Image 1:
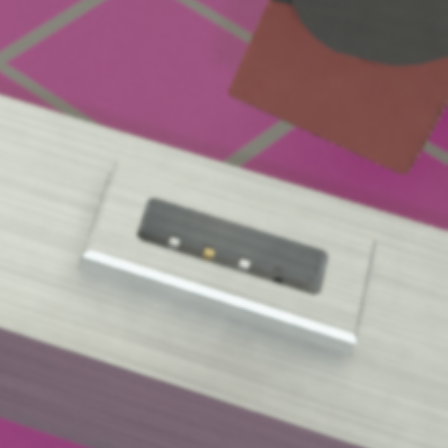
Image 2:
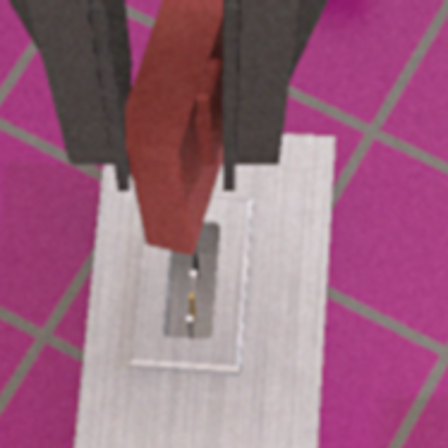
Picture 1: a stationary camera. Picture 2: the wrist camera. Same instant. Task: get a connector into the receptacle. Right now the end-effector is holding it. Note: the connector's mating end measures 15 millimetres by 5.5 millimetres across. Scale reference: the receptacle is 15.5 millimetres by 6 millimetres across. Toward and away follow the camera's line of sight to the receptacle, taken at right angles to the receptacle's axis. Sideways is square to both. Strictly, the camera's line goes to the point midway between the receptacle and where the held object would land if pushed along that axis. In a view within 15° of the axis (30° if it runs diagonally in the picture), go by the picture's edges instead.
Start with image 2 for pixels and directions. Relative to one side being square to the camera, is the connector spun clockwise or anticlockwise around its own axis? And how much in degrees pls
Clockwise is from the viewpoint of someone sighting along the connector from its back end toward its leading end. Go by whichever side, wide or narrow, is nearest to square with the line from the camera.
Clockwise, 23 degrees
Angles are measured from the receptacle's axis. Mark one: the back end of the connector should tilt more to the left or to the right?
right
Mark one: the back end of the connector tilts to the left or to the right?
left
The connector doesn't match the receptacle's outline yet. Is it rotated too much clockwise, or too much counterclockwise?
It's rotated too much clockwise.
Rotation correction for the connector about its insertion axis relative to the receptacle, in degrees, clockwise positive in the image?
-12
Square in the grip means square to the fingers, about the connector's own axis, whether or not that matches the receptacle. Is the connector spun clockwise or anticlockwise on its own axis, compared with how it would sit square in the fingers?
Clockwise
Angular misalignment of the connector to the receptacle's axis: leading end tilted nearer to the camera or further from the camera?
Nearer
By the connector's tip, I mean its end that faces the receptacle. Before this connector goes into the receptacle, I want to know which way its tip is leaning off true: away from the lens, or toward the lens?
Toward the lens
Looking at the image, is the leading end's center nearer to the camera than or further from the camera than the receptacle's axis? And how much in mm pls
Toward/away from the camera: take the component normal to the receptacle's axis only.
Further, 3 mm
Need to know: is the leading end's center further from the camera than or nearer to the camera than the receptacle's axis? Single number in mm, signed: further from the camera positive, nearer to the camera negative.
+3
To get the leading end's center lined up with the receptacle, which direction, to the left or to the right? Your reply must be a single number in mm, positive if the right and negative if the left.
0
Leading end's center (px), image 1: (324, 120)
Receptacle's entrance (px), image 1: (232, 245)
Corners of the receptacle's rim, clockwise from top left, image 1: (148, 195), (330, 251), (319, 297), (134, 238)
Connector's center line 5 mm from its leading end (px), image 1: (348, 71)
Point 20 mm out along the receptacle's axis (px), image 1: (312, 63)
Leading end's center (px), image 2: (188, 191)
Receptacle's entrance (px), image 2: (192, 278)
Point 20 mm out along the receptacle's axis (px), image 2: (185, 188)
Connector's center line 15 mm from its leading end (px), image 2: (176, 101)
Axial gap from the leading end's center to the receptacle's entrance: 15 mm
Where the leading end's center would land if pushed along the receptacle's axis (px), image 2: (192, 259)
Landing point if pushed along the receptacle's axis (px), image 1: (263, 254)
